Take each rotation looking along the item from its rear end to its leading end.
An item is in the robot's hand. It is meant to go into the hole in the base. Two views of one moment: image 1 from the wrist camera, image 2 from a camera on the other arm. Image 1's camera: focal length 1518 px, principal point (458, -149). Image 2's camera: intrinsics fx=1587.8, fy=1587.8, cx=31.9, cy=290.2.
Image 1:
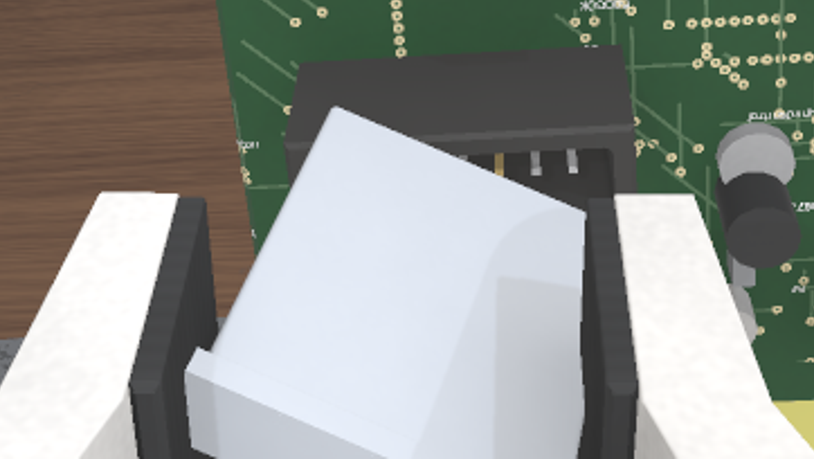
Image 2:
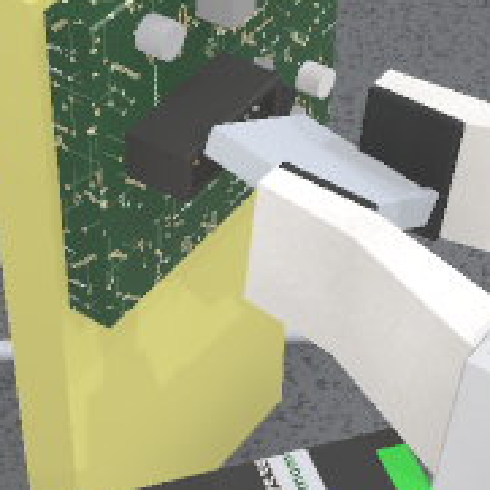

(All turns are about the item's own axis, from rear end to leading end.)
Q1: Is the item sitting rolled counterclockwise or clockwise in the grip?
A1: clockwise
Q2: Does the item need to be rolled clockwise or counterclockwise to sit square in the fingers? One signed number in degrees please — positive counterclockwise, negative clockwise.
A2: 19
